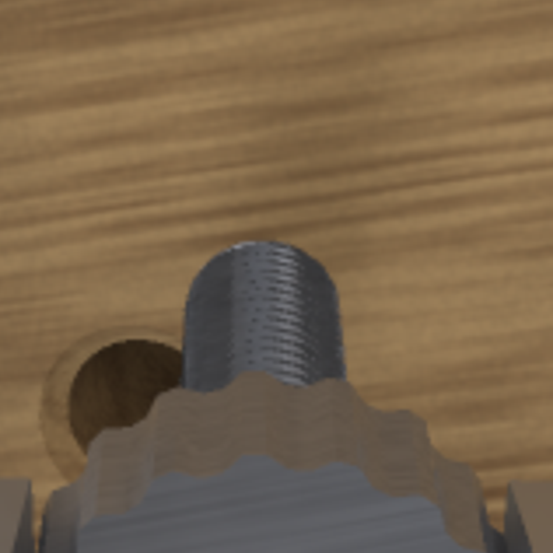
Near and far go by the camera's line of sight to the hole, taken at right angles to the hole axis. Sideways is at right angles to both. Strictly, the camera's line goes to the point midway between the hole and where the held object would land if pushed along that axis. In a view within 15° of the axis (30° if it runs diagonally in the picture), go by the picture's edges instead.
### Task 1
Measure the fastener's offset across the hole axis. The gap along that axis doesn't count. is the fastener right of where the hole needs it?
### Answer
yes
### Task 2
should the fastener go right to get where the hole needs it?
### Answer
no
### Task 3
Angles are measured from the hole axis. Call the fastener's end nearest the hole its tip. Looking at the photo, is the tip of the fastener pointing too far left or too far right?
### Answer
It's pointing too far left.
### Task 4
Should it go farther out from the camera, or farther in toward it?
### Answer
Farther out from the camera, 15 mm.
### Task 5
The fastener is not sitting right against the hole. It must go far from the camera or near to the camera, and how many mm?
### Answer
Far from the camera, by 15 mm.
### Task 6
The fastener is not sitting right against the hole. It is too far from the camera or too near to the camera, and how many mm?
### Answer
Too near to the camera, by 15 mm.
